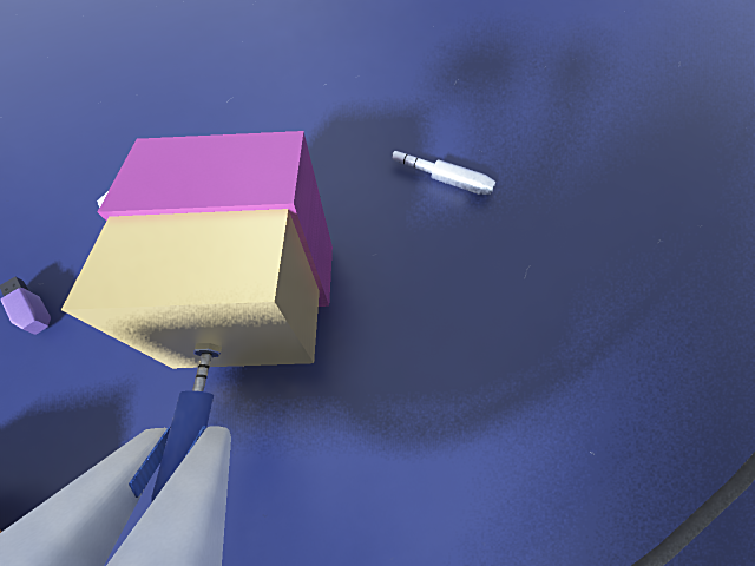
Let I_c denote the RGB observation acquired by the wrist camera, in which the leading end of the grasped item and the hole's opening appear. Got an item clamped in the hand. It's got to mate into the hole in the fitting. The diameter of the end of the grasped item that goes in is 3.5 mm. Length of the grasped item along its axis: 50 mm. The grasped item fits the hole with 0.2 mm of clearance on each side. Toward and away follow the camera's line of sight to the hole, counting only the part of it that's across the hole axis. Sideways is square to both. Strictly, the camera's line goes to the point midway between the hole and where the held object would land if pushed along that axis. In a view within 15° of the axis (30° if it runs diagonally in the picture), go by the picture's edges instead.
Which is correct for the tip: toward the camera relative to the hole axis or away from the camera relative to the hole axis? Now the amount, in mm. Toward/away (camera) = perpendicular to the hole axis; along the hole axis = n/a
Toward, 0.1 mm
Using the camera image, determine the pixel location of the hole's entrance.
(206, 354)
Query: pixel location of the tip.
(206, 354)
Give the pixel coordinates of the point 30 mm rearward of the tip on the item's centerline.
(184, 447)
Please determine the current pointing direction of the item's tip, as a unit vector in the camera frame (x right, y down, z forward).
[-0.02, -0.86, 0.51]
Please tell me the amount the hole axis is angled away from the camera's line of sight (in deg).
72°
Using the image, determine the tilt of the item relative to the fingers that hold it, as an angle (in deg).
34°
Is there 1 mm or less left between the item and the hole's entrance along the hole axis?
Yes
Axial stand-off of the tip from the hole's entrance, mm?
0.2 mm
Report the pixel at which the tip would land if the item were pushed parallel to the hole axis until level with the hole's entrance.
(206, 353)
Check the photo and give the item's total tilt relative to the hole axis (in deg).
0°
